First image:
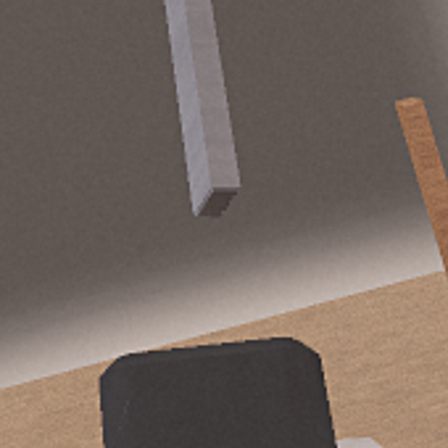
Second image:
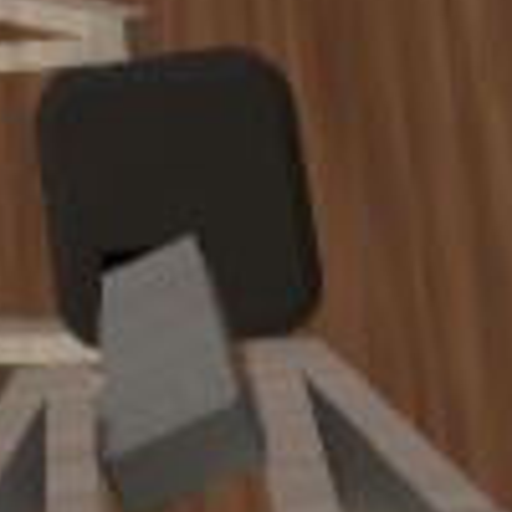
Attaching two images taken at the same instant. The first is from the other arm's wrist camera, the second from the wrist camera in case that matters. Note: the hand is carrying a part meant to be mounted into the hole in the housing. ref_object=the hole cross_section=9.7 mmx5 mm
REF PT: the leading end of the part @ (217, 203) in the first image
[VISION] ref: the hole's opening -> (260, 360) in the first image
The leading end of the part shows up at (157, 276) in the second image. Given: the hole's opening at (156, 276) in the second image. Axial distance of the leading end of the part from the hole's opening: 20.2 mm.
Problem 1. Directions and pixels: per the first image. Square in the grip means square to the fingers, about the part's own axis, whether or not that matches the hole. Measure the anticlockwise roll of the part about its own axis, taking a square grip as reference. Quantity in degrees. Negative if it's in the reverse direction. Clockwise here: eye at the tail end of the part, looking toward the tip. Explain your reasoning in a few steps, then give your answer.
Across its tip, its midline runs from (202, 203) to (231, 204)
Square in the fingers, that would run from (202, 205) to (232, 202)
So it's rolled about 18° anticlockwise
Answer: 18

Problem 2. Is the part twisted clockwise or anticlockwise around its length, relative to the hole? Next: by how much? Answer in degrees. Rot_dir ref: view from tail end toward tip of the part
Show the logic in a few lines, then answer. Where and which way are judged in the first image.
Across its tip, its midline runs from (202, 203) to (231, 204)
Matched to the hole, that would run from (202, 205) to (232, 202)
So it's rolled about 18° anticlockwise
Answer: 18 deg anticlockwise
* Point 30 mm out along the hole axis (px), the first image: (225, 132)
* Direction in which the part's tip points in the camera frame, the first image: [0.06, 0.81, -0.58]
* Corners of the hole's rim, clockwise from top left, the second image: (100, 253), (204, 242), (213, 299), (108, 310)
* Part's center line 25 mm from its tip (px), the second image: (163, 319)
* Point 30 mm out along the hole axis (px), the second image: (163, 324)
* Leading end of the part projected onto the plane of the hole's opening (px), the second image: (153, 248)
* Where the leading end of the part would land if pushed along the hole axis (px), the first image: (240, 362)

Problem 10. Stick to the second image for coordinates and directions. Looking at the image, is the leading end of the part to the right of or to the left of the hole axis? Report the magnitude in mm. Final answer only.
0.2 mm left
